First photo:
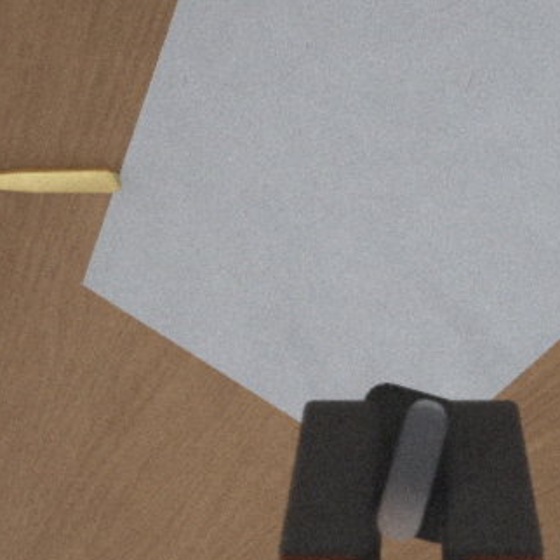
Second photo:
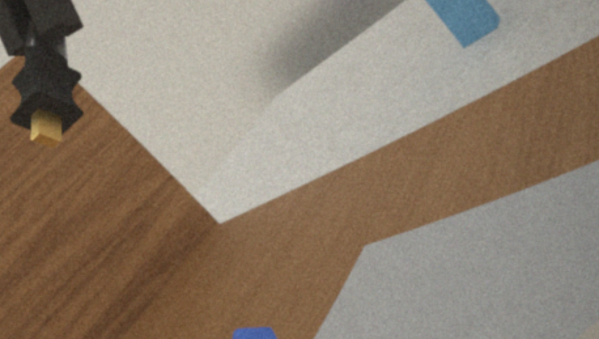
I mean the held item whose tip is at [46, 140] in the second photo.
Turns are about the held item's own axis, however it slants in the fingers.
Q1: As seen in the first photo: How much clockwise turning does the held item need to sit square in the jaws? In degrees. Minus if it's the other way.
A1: -15.9
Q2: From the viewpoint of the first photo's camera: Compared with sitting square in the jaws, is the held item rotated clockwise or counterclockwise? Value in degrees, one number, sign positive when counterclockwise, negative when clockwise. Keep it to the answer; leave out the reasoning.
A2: -15.9
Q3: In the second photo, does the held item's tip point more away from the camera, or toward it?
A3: toward
